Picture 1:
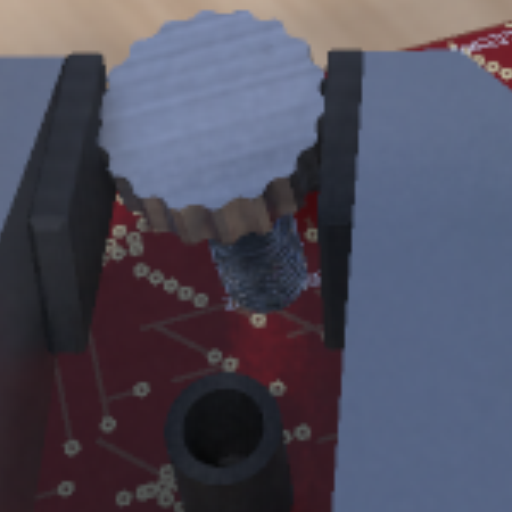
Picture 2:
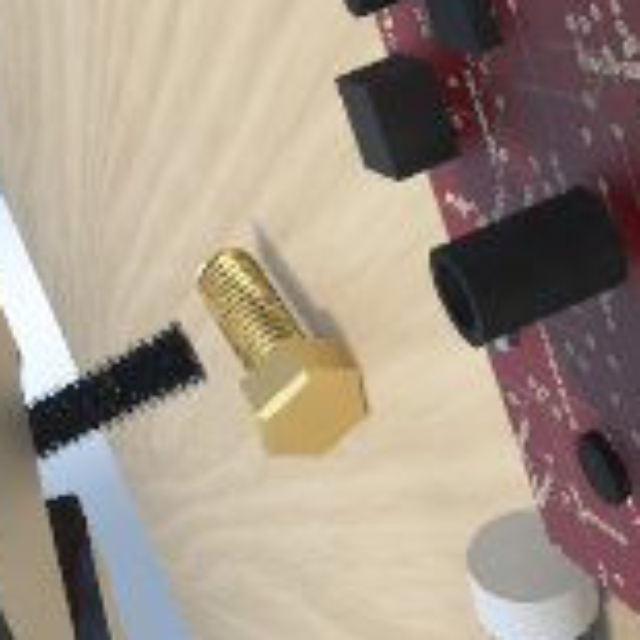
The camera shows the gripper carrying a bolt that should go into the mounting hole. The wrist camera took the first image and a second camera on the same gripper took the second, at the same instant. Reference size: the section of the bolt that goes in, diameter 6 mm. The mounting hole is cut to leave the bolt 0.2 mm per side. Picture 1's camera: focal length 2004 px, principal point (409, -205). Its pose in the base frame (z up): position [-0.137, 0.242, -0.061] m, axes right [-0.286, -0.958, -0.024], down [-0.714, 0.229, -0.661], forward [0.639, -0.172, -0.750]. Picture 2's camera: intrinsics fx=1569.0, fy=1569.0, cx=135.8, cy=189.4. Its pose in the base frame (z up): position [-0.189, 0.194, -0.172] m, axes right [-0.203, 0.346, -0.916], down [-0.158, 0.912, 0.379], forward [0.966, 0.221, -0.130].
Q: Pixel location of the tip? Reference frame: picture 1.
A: (266, 276)
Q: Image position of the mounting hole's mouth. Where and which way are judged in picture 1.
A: (223, 427)
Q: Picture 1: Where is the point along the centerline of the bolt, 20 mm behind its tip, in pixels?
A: (216, 125)
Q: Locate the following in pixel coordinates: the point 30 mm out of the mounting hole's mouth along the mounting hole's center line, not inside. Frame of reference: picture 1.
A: (180, 236)
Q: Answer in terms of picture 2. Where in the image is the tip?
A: (192, 350)
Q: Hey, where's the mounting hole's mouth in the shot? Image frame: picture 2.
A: (455, 297)
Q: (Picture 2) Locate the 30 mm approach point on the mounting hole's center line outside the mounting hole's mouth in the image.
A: (128, 440)
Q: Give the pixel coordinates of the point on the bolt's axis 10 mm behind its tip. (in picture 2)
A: (82, 407)
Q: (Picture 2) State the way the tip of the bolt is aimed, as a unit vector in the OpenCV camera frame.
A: [0.89, -0.45, 0.10]
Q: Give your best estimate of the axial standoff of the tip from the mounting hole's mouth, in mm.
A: 23 mm
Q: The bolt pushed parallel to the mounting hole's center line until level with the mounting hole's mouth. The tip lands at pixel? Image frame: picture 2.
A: (439, 243)
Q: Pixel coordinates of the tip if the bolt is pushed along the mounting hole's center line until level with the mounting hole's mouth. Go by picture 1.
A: (288, 415)
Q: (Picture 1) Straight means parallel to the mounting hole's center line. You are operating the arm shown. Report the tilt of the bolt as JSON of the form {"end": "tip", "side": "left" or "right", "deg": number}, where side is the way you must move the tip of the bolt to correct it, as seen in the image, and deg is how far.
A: {"end": "tip", "side": "left", "deg": 4}
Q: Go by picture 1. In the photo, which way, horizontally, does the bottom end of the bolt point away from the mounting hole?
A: Right
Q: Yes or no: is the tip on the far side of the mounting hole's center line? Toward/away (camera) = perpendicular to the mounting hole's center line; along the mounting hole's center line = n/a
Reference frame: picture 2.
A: No
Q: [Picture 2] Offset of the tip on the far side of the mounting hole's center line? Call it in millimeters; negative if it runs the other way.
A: -2
